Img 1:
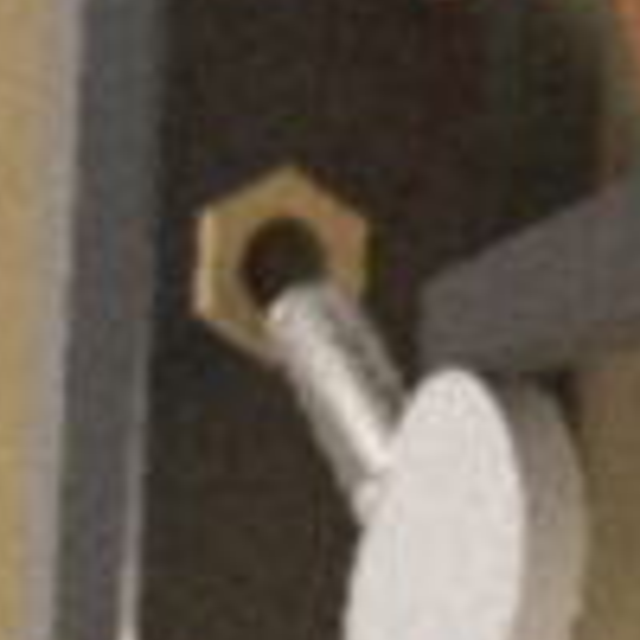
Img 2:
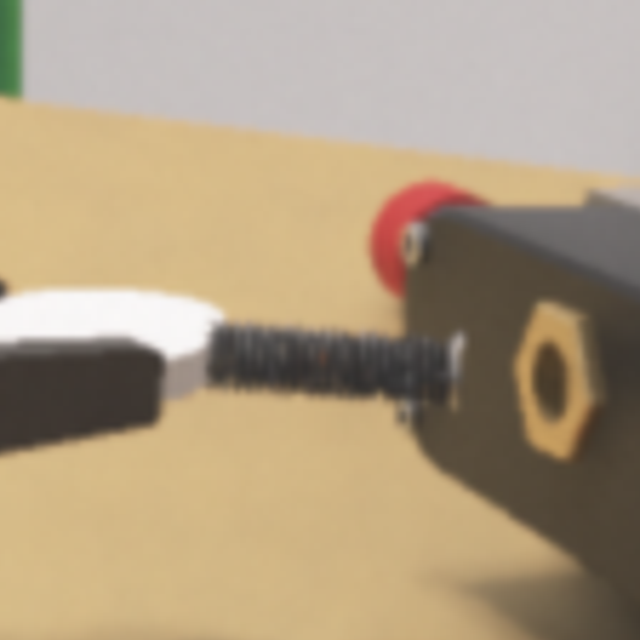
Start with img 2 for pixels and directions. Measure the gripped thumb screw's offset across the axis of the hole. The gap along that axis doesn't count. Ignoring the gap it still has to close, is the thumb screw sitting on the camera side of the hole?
No
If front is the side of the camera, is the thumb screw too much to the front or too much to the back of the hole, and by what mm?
Too much to the back, 3.8 mm.
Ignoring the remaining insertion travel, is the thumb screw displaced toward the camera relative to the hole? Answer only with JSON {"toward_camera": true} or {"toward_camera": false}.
{"toward_camera": false}
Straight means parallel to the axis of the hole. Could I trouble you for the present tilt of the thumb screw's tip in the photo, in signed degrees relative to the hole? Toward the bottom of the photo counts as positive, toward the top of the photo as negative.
+7°
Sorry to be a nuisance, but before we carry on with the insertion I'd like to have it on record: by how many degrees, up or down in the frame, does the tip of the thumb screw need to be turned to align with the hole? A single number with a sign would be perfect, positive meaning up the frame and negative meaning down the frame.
+7°
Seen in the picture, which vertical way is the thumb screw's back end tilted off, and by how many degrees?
Up, 7°
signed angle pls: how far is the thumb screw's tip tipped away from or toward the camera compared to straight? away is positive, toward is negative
-27°
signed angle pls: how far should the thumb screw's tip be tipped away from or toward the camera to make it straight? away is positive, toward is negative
+27°
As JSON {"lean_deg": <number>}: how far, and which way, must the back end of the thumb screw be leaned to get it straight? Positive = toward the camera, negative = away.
{"lean_deg": 27}
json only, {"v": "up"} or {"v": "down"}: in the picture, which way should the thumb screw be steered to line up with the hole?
{"v": "down"}
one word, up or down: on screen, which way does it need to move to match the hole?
down
